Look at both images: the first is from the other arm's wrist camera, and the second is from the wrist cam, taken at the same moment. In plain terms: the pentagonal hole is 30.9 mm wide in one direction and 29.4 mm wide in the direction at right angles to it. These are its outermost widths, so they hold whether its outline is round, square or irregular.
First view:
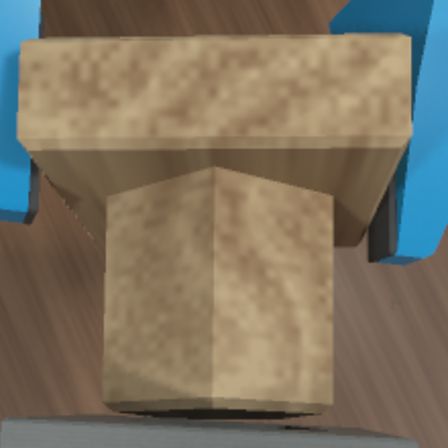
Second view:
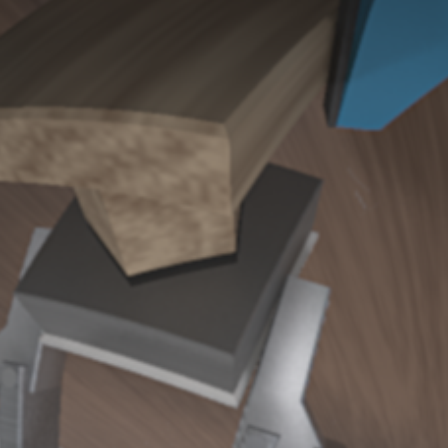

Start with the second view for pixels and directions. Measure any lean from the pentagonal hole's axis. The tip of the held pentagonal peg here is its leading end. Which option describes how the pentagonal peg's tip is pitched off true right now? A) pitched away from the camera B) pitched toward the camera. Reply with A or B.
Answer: B
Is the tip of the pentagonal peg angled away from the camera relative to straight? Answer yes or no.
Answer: no
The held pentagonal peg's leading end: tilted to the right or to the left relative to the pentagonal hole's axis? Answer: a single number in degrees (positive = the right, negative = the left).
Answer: 0
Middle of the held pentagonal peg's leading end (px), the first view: (218, 414)
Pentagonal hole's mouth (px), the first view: (218, 423)
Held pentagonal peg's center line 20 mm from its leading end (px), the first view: (220, 269)
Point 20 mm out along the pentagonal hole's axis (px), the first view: (225, 277)
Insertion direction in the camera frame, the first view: [-0.05, 1.00, -0.02]
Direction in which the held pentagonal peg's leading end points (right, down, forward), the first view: [-0.01, 1.00, -0.09]
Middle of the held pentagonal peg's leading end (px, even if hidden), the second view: (169, 218)
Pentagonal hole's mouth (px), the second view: (170, 221)
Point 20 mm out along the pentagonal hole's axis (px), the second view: (157, 149)
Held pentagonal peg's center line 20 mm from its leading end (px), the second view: (154, 139)
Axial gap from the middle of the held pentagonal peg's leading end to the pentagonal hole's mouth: 1 mm
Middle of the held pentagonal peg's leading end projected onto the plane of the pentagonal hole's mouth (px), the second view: (169, 222)
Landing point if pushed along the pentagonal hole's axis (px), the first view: (218, 424)
